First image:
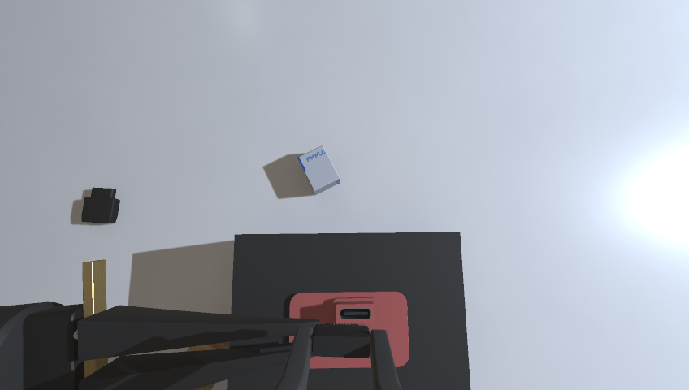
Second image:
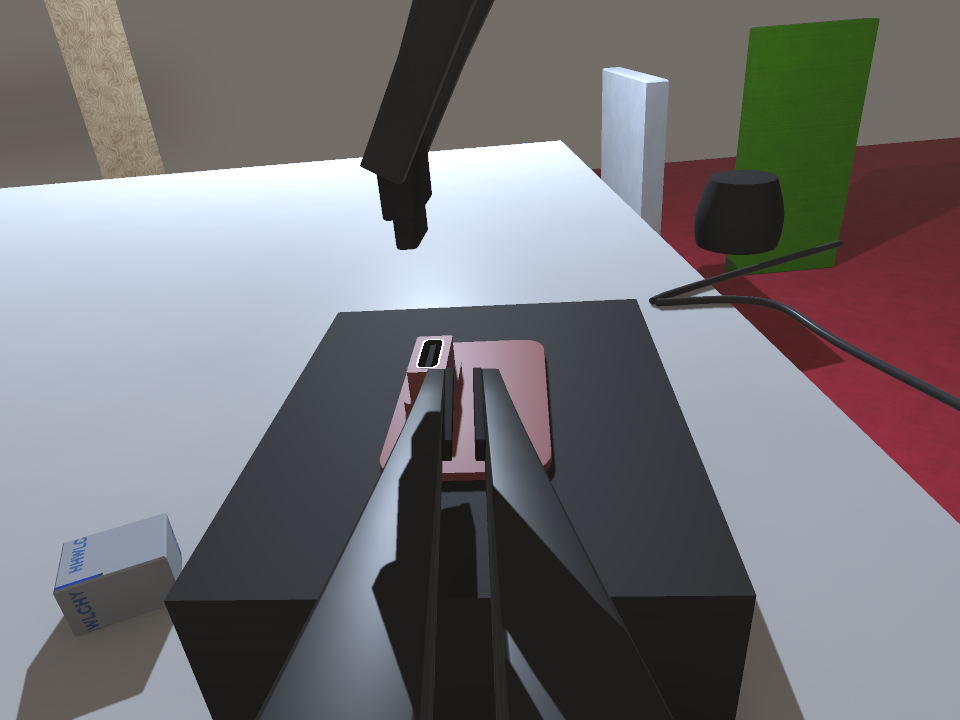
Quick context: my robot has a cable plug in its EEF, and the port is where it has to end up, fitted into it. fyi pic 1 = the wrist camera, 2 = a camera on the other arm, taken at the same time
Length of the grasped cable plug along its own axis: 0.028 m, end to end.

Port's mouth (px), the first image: [355, 313]
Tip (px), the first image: [341, 329]
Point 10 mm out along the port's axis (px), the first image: [356, 317]
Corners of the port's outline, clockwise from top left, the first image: [340, 308], [370, 308], [370, 318], [340, 319]
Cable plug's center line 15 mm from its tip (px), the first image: [341, 337]
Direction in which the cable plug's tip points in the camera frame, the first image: [-0.01, 0.17, 0.99]
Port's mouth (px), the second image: [430, 353]
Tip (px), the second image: [413, 239]
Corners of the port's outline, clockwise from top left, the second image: [424, 340], [443, 339], [436, 367], [416, 367]
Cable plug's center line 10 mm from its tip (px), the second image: [408, 201]
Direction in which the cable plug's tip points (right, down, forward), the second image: [0.07, 0.88, 0.46]
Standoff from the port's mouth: 38 mm
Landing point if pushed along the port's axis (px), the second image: [428, 365]
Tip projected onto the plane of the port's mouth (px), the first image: [342, 314]
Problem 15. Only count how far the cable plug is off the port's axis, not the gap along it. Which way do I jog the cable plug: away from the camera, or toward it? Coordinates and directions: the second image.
away
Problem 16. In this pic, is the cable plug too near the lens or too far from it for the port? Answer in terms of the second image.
Too near
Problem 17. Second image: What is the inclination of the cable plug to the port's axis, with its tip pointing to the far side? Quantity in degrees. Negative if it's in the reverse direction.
0
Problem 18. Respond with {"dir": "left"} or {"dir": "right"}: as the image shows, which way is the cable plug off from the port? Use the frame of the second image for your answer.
{"dir": "left"}
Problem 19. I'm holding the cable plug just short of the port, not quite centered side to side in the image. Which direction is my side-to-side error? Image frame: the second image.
Leftward.
